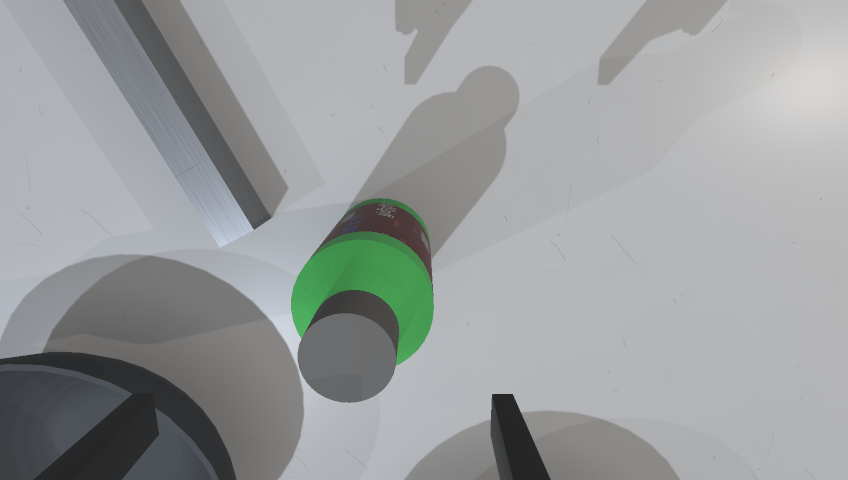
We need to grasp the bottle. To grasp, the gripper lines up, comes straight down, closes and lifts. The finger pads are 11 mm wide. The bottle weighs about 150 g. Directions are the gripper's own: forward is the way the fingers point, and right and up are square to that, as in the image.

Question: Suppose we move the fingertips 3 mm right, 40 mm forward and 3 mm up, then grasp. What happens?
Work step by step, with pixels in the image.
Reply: Open fingertips: [231, 329] and [483, 330]
Their height above the table: 106 mm
Way in: clear.
The fingers overlap it by 17 mm from their tips.
Width at the pads: 27 mm
Once gripped, the pads press on it head-on.
Weight: about 150 g
Center of mass: [372, 277], 1 mm horizontally from the middle of where it's gripped
The pads can hold that.
Answer: It's held firmly, and lifts cleanly.

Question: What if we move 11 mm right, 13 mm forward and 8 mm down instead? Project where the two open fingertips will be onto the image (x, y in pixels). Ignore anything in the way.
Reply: [227, 414] and [525, 414]

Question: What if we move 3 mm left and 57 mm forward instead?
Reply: [234, 318] and [461, 318]

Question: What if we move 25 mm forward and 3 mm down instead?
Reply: [202, 372] and [479, 372]

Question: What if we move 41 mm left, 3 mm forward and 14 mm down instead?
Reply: [8, 455] and [325, 455]
